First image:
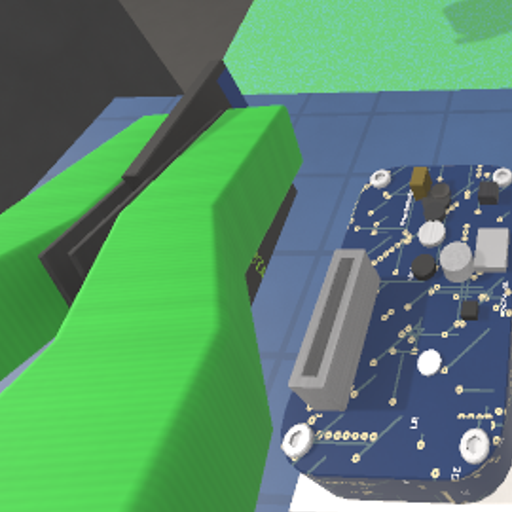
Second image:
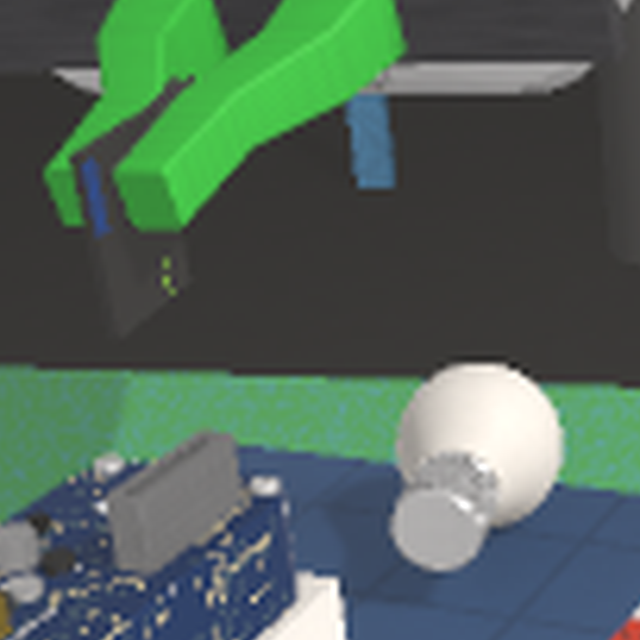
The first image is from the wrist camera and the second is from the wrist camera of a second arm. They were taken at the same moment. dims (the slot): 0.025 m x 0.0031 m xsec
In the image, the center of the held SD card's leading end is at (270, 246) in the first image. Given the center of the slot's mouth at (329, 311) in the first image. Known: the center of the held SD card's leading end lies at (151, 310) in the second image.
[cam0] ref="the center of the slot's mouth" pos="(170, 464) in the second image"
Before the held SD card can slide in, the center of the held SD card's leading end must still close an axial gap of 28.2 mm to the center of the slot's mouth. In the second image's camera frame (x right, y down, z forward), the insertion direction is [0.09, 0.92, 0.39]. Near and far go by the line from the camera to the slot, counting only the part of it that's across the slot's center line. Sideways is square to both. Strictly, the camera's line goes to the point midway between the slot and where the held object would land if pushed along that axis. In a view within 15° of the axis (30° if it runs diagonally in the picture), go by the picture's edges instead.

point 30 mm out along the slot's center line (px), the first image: (273, 234)
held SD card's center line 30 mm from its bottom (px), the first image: (184, 120)
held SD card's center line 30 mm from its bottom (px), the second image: (116, 141)
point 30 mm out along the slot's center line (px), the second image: (141, 302)
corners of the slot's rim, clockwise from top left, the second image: (119, 493), (203, 435), (218, 436), (135, 495)
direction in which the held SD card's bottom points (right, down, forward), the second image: [0.09, 0.88, 0.46]
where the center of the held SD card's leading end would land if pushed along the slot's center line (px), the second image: (178, 461)
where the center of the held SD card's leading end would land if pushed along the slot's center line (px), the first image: (324, 317)
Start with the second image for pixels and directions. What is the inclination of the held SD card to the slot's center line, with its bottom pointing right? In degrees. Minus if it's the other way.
1
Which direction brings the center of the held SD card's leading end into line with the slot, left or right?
left
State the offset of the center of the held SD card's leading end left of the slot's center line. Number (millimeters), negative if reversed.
-1.3
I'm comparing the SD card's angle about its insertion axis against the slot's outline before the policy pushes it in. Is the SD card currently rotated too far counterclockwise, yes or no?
Yes.
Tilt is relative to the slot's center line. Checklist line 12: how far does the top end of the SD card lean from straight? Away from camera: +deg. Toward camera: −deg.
-4°
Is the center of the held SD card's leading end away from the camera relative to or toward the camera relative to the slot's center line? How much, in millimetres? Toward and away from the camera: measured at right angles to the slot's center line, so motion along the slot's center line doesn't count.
away, 0.5 mm
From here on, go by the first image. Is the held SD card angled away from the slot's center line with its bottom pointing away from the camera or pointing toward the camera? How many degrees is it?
toward, 4 degrees
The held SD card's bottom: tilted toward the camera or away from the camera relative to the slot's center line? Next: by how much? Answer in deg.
toward, 4 degrees
